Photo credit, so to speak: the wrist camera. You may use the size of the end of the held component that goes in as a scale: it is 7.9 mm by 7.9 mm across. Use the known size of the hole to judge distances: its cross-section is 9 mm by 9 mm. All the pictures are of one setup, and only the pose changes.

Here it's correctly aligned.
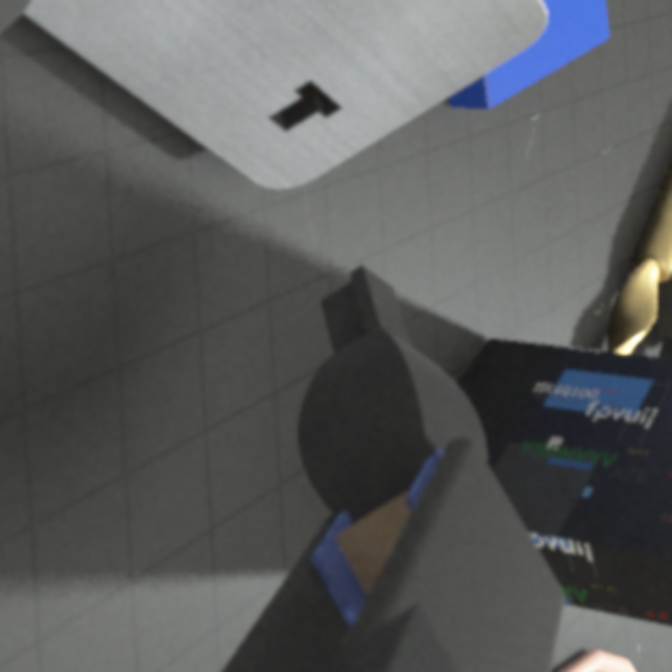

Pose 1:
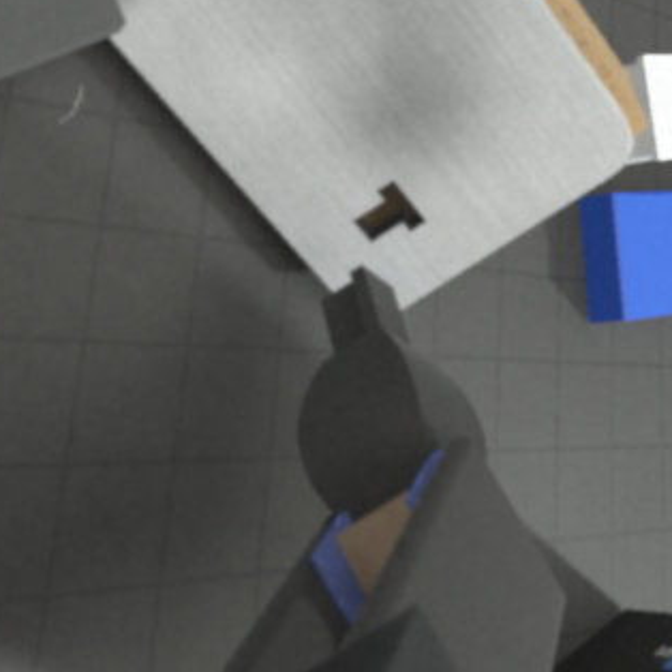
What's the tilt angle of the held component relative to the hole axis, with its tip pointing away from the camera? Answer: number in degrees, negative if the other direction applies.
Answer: -22
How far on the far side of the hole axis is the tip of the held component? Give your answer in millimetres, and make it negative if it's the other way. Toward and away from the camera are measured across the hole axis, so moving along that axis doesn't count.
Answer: -3.8
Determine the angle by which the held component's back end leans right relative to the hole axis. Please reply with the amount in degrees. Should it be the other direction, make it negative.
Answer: 17
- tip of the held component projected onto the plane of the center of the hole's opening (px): (361, 193)
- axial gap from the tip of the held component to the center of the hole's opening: 26.5 mm

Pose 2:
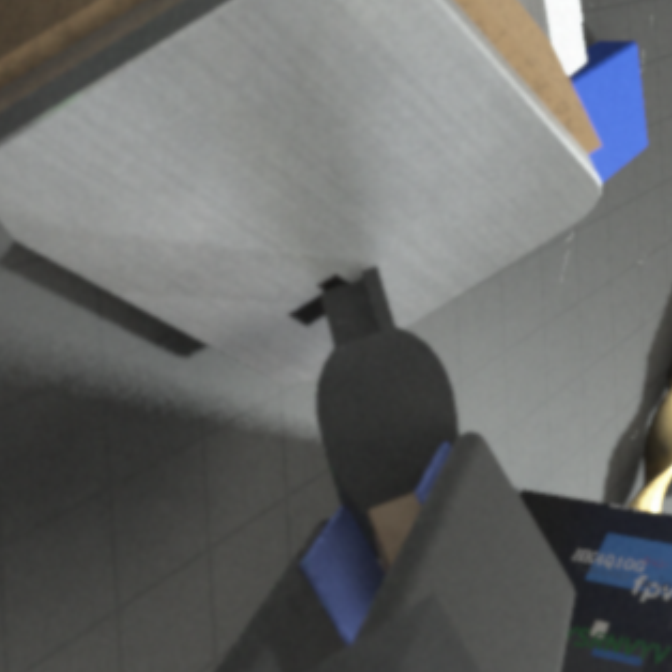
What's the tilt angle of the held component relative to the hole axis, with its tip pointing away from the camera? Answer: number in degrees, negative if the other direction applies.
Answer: 0
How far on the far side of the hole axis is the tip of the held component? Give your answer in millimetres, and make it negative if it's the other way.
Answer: -1.2
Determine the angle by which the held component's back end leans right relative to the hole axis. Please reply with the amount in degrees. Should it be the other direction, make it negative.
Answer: 0
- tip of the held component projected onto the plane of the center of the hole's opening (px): (351, 289)
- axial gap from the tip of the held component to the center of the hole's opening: 0.2 mm

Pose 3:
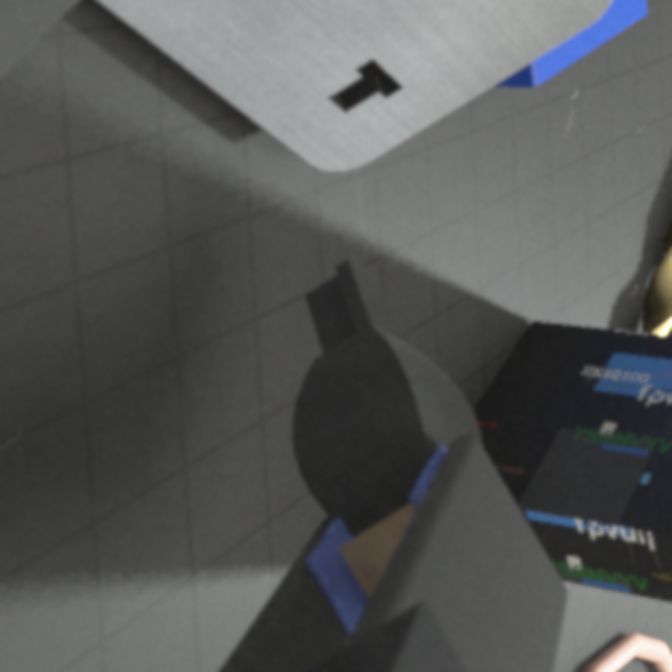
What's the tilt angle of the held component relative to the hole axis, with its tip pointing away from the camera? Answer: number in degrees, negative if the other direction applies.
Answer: -4
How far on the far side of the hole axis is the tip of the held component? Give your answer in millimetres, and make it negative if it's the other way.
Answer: 3.5
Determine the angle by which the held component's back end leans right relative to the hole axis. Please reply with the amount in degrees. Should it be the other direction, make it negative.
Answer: 2
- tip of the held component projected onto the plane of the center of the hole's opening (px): (293, 128)
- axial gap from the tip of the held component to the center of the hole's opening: 27.6 mm

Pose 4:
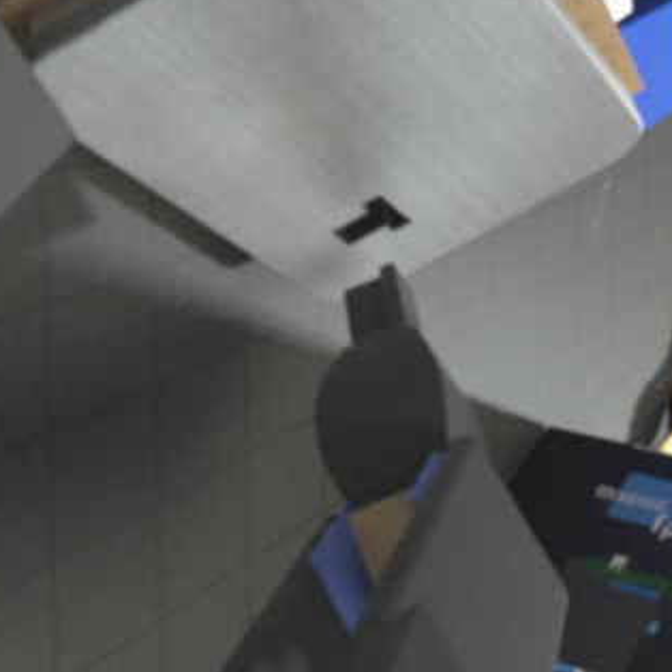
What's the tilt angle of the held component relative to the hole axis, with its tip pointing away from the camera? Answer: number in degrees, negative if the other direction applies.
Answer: 3
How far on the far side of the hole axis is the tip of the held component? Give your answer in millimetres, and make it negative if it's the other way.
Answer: 3.9
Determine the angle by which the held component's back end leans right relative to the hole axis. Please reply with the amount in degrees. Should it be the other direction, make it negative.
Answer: -1
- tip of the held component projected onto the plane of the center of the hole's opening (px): (365, 241)
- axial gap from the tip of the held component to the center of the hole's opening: 7.5 mm

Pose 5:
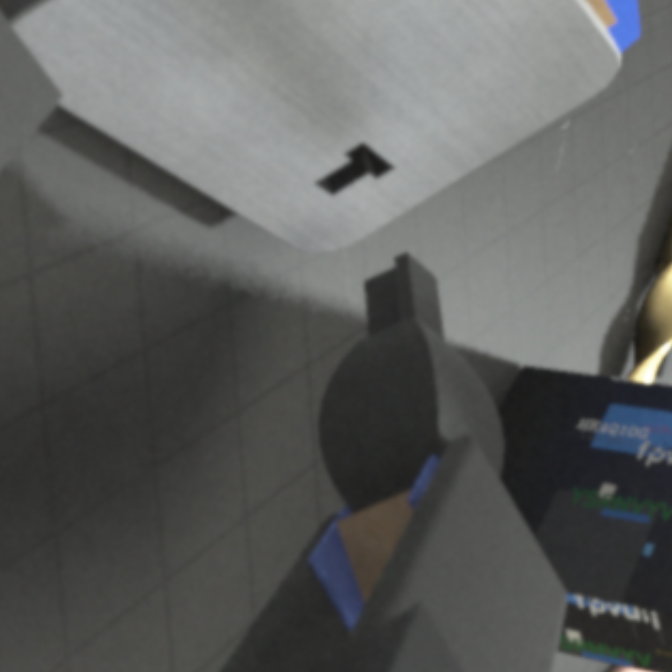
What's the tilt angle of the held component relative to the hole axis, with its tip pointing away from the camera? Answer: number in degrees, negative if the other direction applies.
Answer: 4
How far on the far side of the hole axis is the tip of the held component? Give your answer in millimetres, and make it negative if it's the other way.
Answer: 8.7
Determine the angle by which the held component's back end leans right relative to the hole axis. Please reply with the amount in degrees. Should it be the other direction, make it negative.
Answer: -11
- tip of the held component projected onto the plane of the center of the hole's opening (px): (371, 202)
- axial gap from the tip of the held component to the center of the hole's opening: 12.3 mm

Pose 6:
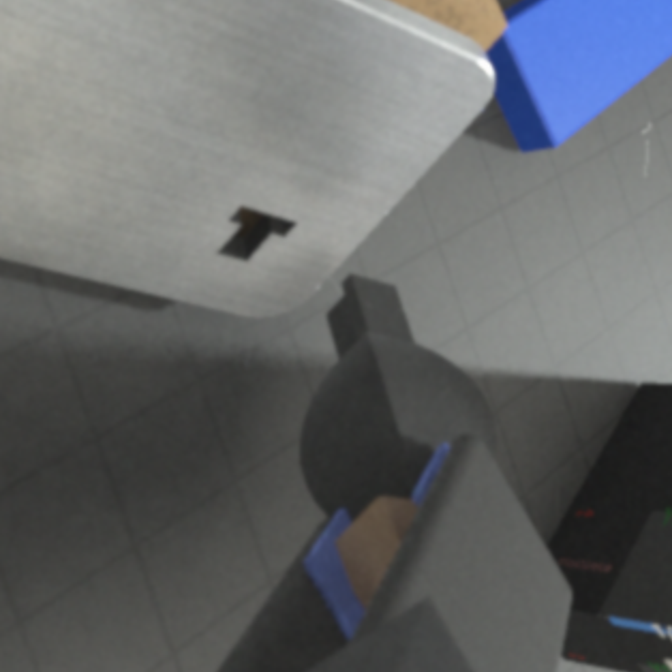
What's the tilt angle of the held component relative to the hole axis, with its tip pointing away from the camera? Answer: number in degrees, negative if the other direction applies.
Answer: -1
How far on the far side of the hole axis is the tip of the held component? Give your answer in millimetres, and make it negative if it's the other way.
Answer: 4.7
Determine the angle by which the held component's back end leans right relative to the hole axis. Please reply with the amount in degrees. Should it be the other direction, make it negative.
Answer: 3
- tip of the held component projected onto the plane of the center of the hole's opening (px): (340, 236)
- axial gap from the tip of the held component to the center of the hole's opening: 11.1 mm
